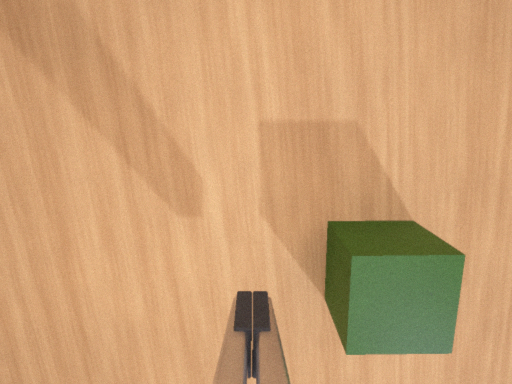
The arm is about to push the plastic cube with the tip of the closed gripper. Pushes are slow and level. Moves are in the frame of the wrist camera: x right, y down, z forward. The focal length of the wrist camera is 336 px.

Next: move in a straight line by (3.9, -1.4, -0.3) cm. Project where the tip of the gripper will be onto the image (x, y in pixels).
(359, 276)

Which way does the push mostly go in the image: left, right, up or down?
right

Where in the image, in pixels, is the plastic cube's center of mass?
(383, 280)

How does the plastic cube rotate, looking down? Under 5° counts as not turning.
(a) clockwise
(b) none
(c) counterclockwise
a
